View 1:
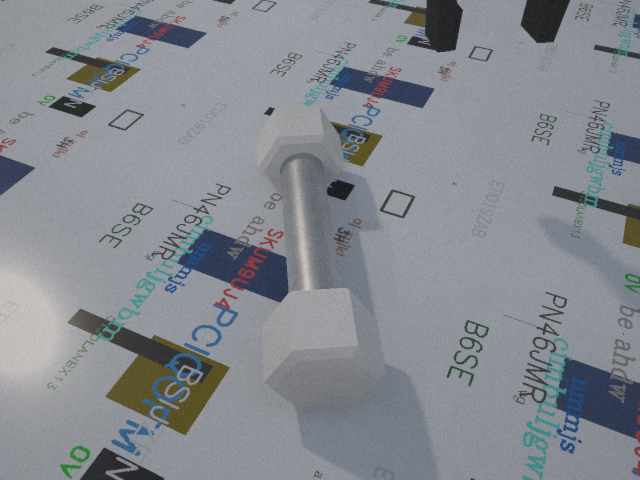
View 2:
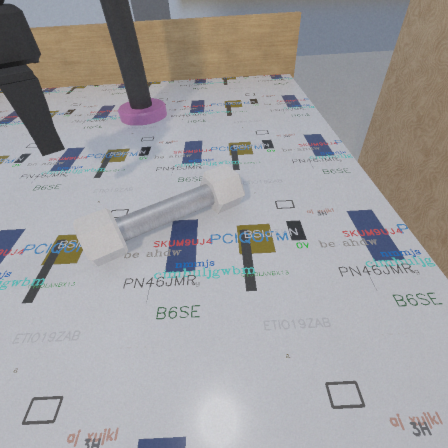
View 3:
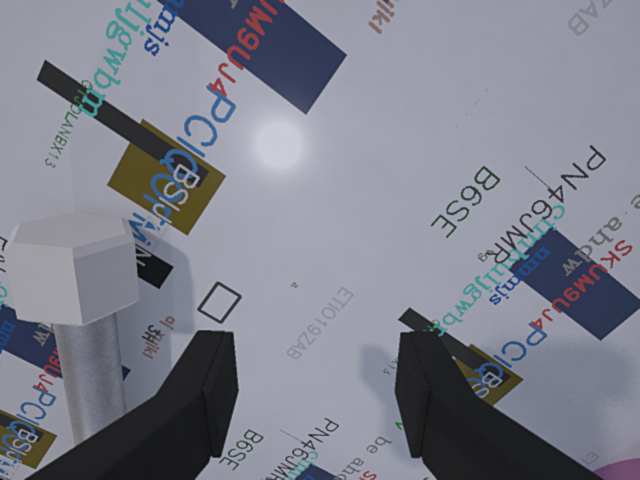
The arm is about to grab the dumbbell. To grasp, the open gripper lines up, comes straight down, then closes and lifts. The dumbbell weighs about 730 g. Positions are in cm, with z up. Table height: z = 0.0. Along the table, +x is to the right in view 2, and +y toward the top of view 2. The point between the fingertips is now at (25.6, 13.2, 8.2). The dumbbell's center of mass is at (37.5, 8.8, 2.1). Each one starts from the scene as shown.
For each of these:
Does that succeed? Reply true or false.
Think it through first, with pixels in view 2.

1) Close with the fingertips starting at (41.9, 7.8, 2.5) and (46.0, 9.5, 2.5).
Open fingertips: (209, 212) and (249, 200)
Their height above the table: 2.5 cm
Way in: clear.
Between the pads: nothing. They close 0.4 cm to the side of it.
Answer: false

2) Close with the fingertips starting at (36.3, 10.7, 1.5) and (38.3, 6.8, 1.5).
Open fingertips: (160, 204) and (173, 228)
Their height above the table: 1.5 cm
Way in: clear.
The fingers overlap it by 1.8 cm from their tips.
Width at the pads: 2.4 cm
Once gripped, the pads press on it head-on.
Weight: about 730 g
Center of mass: (167, 211), 0.2 cm horizontally from the middle of where it's gripped
The pads can hold that.
Answer: true

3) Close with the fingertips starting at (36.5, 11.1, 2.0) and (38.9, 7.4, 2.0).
Open fingertips: (161, 198) and (179, 220)
Their height above the table: 2.0 cm
Way in: clear.
The fingers overlap it by 1.3 cm from their tips.
Width at the pads: 2.4 cm
Once gripped, the pads press on it head-on.
Weight: about 730 g
Center of mass: (167, 211), 0.4 cm horizontally from the middle of where it's gripped
The pads can hold that.
Answer: true

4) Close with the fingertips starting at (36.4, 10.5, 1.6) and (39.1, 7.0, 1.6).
Open fingertips: (160, 204) and (181, 225)
Their height above the table: 1.6 cm
Way in: clear.
The fingers overlap it by 1.7 cm from their tips.
Width at the pads: 2.6 cm
Once gripped, the pads press on it about 5° from head-on.
Weight: about 730 g
Center of mass: (167, 211), 0.2 cm horizontally from the middle of where it's gripped
The pads can hold that.
Answer: true

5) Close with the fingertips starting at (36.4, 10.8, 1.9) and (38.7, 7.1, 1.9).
Open fingertips: (160, 201) and (177, 223)
Their height above the table: 1.9 cm
Way in: clear.
The fingers overlap it by 1.5 cm from their tips.
Width at the pads: 2.4 cm
Once gripped, the pads press on it head-on.
Weight: about 730 g
Center of mass: (167, 211), 0.1 cm horizontally from the middle of where it's gripped
The pads can hold that.
Answer: true
